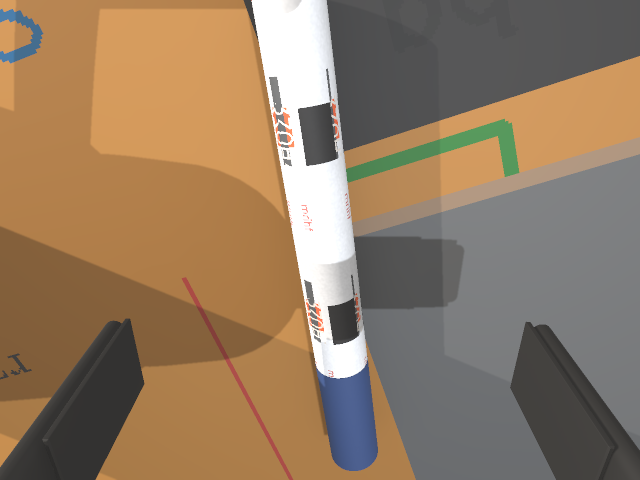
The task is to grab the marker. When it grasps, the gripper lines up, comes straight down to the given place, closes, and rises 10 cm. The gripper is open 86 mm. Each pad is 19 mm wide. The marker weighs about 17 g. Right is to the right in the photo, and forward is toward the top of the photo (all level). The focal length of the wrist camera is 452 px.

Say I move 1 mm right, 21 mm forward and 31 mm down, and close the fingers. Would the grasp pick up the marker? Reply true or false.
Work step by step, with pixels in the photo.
Open fingertips: (171, 216) and (491, 218)
Their height above the table: 6 mm
Way in: clear.
The fingers overlap it by 10 mm from their tips.
Width at the pads: 17 mm
Once gripped, the pads press on it head-on.
Weight: about 17 g
Center of mass: (329, 277), 18 mm horizontally from the middle of where it's gripped
The pads can hold that.
Answer: true
